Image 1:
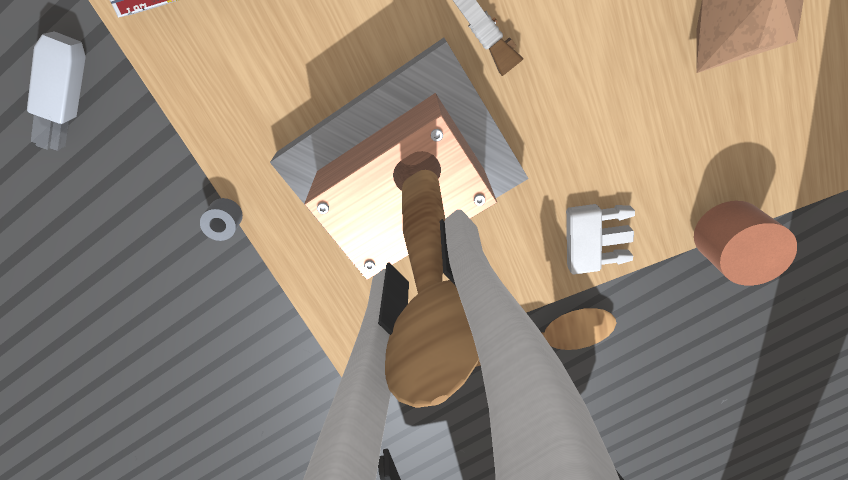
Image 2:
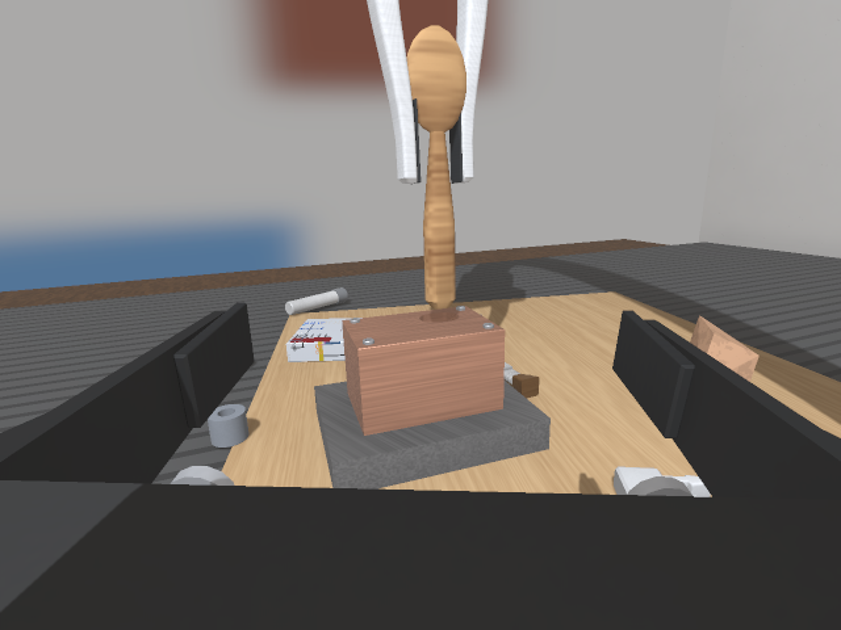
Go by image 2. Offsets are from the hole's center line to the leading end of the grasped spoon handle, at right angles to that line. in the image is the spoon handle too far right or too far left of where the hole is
too far right

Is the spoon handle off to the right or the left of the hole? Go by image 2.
It's off to the right.

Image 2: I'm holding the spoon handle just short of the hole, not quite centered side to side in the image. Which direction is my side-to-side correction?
Leftward.

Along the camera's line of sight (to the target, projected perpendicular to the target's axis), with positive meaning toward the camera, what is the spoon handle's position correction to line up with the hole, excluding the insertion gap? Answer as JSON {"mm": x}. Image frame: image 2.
{"mm": -1.9}

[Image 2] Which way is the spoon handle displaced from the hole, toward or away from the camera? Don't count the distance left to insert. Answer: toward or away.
toward
